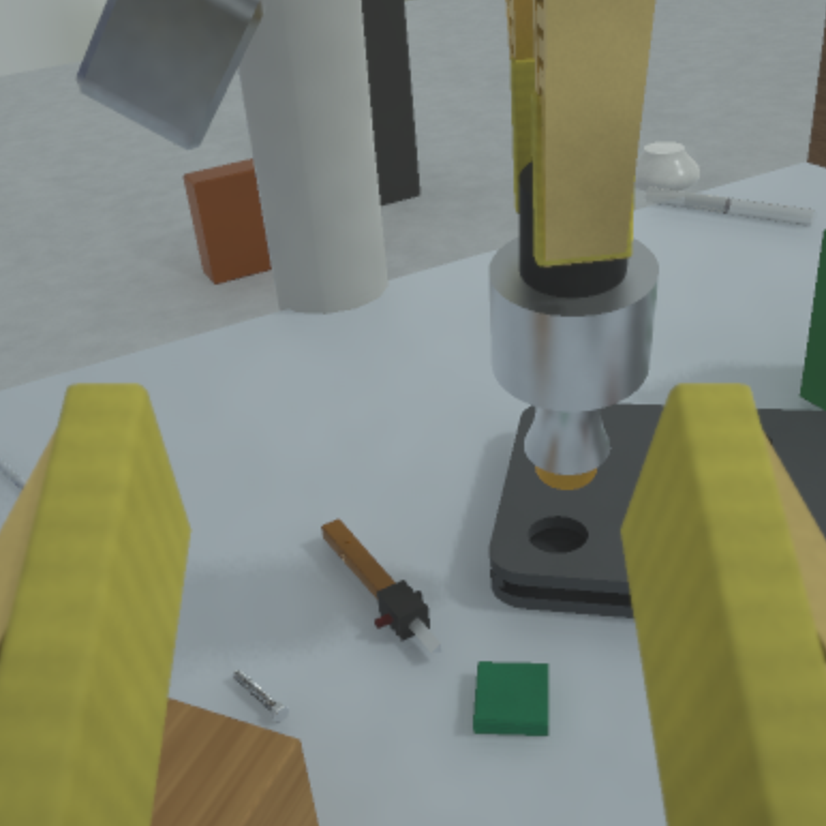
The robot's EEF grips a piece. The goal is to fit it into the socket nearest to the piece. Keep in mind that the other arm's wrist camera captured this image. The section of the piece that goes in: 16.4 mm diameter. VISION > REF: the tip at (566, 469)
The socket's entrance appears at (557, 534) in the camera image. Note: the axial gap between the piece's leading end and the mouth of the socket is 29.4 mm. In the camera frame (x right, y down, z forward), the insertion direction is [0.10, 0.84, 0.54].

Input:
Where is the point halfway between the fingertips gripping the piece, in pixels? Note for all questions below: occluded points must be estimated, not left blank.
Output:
(569, 231)

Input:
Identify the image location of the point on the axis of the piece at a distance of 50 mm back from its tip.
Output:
(571, 316)

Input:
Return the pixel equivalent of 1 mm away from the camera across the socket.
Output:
2.1

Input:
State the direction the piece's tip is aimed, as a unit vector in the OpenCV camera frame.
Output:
[0.09, 0.74, 0.67]

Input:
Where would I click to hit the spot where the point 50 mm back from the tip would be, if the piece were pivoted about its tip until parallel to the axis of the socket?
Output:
(565, 300)

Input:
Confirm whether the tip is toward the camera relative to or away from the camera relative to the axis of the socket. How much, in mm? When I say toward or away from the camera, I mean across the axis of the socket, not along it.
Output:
Toward, 9.0 mm

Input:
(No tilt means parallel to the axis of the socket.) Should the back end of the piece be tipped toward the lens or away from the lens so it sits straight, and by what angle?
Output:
Away from the lens, 9°

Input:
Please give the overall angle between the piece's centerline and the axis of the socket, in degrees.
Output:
9°

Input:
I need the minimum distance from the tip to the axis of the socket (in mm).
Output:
9.3 mm
